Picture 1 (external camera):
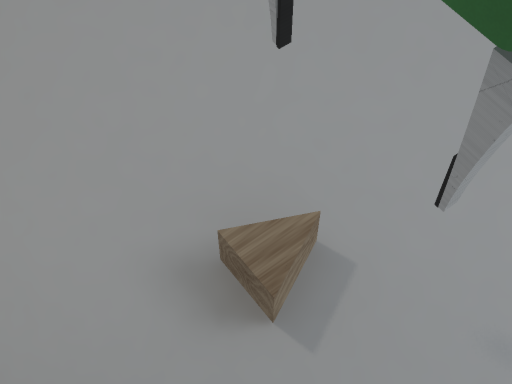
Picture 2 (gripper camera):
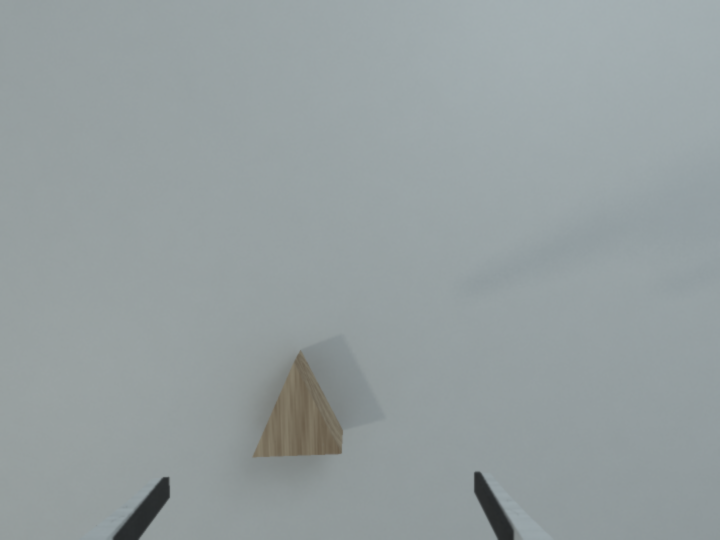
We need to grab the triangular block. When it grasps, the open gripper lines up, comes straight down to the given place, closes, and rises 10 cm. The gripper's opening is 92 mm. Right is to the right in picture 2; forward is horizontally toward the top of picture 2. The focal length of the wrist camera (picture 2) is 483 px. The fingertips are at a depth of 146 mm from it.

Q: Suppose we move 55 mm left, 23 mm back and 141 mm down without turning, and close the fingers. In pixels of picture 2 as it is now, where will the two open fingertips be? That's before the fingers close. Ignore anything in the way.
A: [167, 409] and [322, 406]

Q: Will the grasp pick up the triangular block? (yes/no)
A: no

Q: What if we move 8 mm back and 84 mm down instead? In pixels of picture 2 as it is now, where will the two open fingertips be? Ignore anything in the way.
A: [237, 417] and [429, 414]
